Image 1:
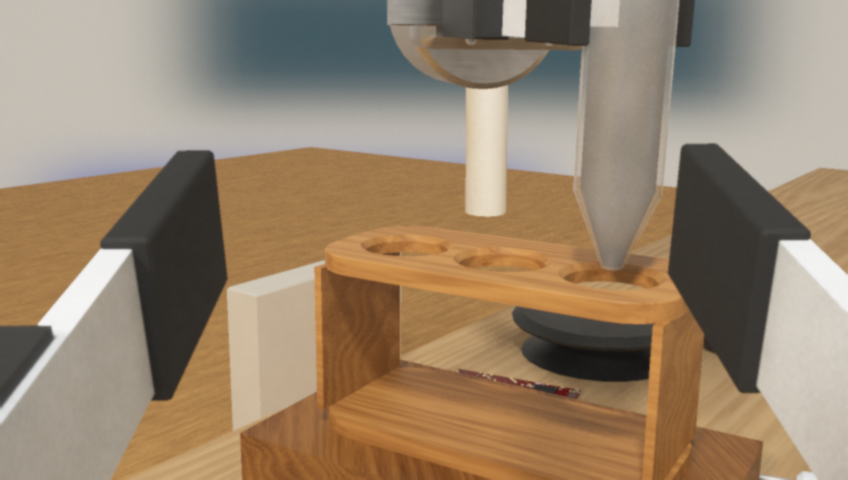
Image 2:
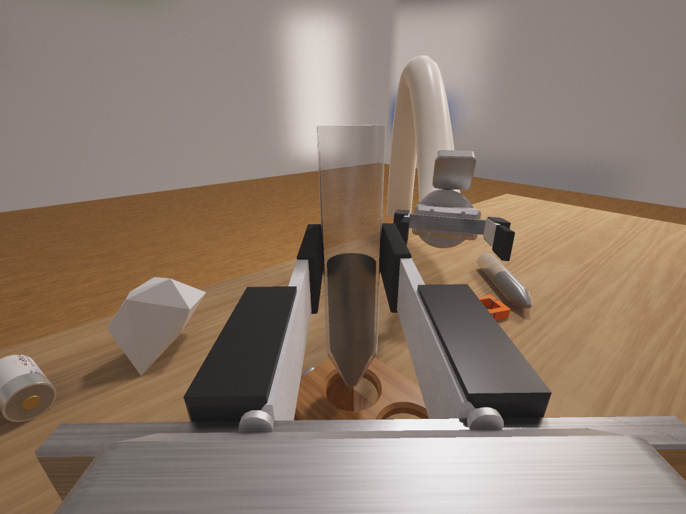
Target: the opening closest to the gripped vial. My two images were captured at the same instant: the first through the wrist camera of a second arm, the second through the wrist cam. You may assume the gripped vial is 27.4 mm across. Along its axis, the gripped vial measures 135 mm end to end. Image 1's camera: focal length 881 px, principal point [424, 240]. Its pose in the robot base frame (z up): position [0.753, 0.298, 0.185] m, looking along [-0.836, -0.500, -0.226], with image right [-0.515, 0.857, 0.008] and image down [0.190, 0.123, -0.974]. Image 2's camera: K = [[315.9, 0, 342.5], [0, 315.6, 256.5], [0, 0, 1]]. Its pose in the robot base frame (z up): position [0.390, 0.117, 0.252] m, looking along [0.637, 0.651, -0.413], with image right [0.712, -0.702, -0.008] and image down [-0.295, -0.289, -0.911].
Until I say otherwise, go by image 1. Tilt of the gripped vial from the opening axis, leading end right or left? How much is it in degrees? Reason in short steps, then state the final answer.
Leading end at [611, 267]
50 mm back along its center line: [623, 111]
If it were straight, that would be at [620, 110]
The difference has a component of 2.6 px right
At about 3.32 px/mm, that's 2.6 / 3.32 = 0.8 mm
Its upper end leans asin(0.8 / 50) = 1° that way, so its leading end points left
Answer: left, 1°

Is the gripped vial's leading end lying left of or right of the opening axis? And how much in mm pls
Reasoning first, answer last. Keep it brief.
Leading end at [611, 267], opening at [611, 275]
Gap along the axis ≈ 2.6 mm
Pushed straight in, it lands at [611, 275]
Its miss has a component of 0.1 px right
Scale that way ≈ 3.17 px/mm
Offset = 0.1 / 3.17 = 0.0 mm
Answer: 0.0 mm
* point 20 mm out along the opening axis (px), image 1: [614, 214]
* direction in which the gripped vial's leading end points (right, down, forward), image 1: [-0.02, 0.97, 0.25]
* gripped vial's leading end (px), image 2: [351, 383]
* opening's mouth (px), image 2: [351, 386]
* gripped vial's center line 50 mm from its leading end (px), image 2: [351, 307]
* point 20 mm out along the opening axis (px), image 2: [352, 359]
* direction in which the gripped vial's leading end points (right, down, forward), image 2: [0.01, 0.92, 0.39]
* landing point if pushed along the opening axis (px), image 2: [351, 386]
